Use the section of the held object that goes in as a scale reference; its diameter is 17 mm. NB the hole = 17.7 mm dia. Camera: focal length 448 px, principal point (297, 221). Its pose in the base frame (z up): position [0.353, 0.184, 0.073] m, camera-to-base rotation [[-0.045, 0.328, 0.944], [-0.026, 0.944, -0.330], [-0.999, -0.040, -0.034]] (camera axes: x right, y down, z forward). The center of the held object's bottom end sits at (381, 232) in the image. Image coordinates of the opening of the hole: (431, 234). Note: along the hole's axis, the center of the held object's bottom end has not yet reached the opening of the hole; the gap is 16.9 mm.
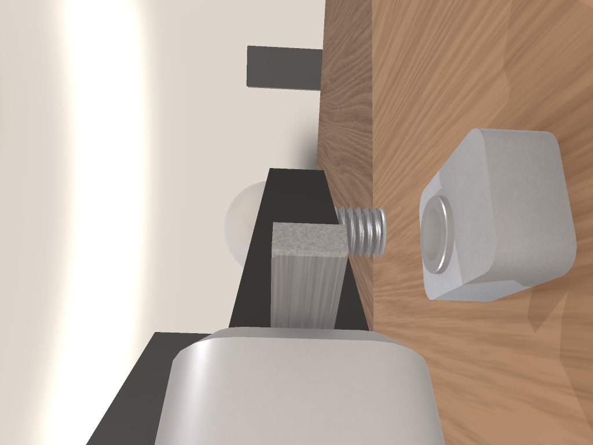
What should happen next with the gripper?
It's lined up and straight, so push it straight in.
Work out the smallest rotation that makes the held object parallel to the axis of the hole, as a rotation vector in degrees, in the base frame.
[0, 0, 0]
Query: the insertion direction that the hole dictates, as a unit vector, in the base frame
[0.00, 0.00, -1.00]
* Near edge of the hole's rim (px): (441, 234)
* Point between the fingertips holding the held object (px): (293, 217)
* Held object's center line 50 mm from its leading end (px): (231, 227)
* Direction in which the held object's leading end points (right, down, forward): [1.00, 0.04, 0.03]
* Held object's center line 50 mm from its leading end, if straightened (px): (231, 226)
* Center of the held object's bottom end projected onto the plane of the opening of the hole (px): (431, 234)
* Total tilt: 0 degrees
